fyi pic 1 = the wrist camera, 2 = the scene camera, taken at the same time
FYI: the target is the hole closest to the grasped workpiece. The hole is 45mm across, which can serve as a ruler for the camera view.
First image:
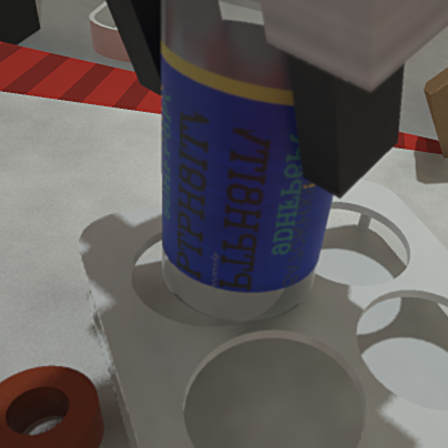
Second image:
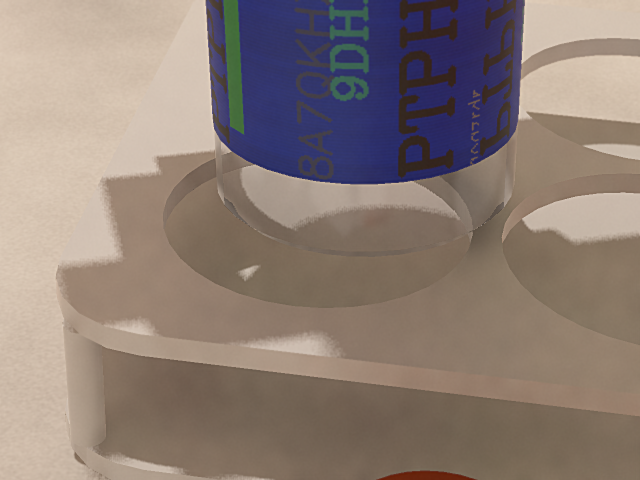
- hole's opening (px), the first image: [211, 269]
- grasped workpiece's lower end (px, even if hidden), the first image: [240, 273]
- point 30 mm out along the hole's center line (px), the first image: [215, 187]
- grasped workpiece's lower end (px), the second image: [365, 188]
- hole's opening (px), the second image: [318, 216]
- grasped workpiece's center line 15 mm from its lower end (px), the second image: [364, 95]
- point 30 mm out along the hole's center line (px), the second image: [327, 28]
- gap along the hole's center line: 1.7 mm
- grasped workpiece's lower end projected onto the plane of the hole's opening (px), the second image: [364, 198]
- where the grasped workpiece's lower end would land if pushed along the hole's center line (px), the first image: [240, 278]

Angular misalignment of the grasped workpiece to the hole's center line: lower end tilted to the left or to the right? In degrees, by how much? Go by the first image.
1.0° left

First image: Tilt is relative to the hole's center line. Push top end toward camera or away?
toward

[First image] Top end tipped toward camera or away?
away

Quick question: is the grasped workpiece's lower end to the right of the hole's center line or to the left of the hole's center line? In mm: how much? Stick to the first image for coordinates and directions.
8.4 mm right

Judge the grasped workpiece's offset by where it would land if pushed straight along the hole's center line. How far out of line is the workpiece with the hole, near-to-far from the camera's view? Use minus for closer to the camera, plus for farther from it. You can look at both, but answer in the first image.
-3.0 mm

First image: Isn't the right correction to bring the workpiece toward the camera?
No

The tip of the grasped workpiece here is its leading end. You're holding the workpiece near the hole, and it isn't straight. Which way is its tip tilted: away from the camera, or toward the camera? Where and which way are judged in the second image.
toward

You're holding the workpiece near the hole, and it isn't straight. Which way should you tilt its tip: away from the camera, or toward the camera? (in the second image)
away

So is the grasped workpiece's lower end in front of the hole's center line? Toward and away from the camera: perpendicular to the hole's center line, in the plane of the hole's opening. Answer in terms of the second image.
no

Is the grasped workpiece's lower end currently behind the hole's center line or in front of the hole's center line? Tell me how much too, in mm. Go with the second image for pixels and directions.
5.9 mm behind

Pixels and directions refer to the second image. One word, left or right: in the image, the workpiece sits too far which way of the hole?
right

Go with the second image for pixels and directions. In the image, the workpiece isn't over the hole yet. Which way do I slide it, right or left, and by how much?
Left, 6.6 mm
